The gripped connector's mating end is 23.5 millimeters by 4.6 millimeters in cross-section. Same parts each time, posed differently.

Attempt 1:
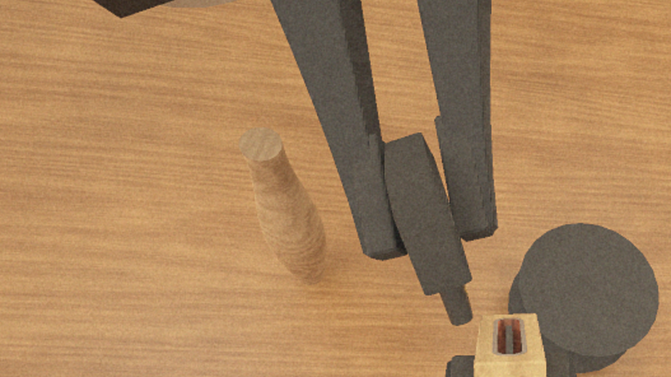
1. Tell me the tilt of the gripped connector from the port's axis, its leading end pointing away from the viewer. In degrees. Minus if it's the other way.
+16

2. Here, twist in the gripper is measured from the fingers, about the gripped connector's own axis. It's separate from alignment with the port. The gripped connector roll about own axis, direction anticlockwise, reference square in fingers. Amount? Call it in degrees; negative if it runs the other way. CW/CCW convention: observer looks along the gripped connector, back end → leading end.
+13

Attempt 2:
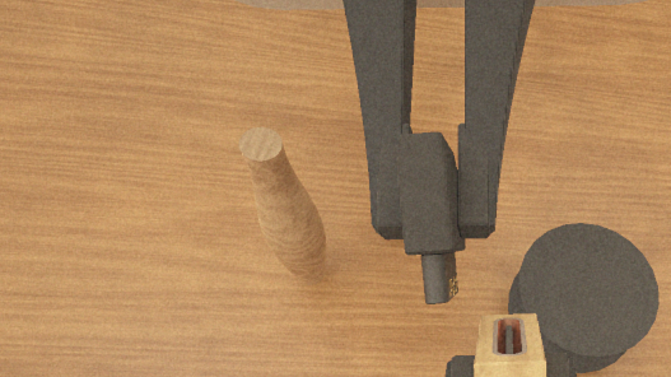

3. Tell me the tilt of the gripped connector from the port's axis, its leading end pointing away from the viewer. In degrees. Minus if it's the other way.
-9

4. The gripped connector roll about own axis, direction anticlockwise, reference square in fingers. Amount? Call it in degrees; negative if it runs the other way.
0

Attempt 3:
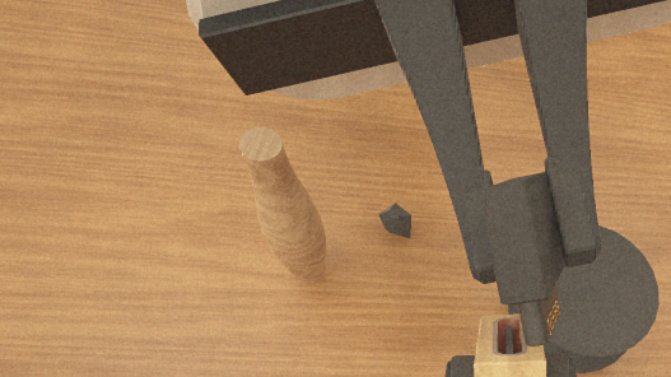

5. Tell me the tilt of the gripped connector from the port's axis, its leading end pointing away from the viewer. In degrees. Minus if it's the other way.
0

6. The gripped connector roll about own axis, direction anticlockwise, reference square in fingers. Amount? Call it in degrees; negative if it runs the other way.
-13

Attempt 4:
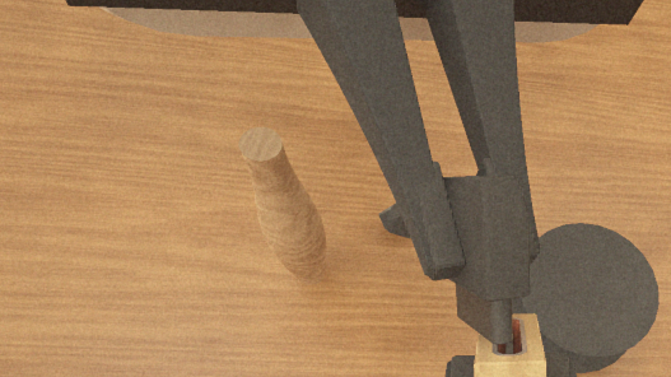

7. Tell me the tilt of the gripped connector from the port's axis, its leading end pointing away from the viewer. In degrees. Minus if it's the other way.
0

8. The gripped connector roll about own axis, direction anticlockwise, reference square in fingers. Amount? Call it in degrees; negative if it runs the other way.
0

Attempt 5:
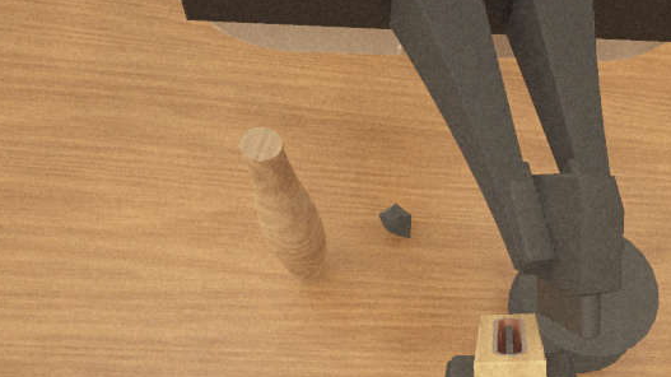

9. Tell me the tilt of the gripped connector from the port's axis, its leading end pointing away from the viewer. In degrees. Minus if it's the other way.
0

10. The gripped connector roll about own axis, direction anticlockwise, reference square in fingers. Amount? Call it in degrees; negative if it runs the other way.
0

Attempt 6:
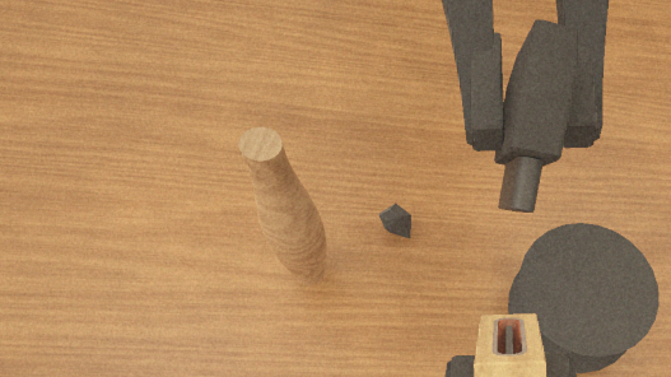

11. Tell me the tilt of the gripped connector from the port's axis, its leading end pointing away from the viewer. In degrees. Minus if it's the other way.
-6

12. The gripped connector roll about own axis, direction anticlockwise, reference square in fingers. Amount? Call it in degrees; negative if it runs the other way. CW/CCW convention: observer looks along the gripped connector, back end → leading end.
+7
